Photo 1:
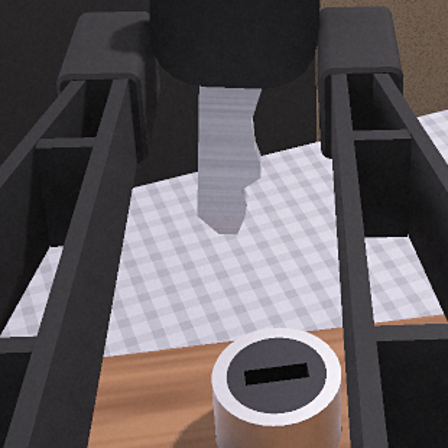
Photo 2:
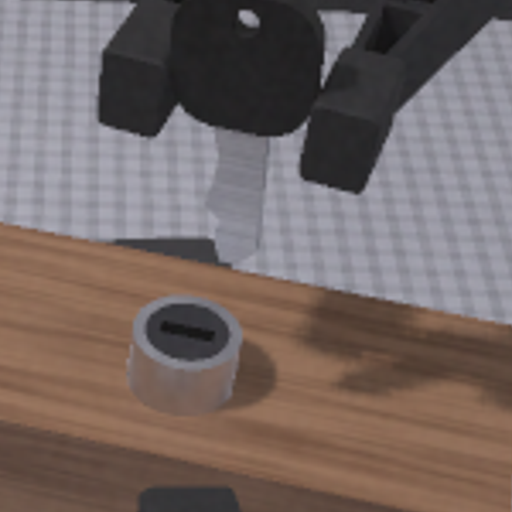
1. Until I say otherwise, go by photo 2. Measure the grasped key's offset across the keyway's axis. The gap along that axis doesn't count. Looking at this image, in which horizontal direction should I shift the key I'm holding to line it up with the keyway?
To the left.

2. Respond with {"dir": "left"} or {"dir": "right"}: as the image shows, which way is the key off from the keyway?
{"dir": "right"}

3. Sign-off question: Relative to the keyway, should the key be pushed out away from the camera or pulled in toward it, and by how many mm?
Out away from the camera, 6.8 mm

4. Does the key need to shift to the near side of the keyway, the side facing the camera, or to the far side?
far

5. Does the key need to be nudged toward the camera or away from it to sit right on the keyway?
Away from it

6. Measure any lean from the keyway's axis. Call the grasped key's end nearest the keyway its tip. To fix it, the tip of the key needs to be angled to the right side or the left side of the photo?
It needs to be angled to the left side.

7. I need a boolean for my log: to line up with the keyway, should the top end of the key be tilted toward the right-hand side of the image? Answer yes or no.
yes

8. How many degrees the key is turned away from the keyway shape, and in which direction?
7.5° clockwise
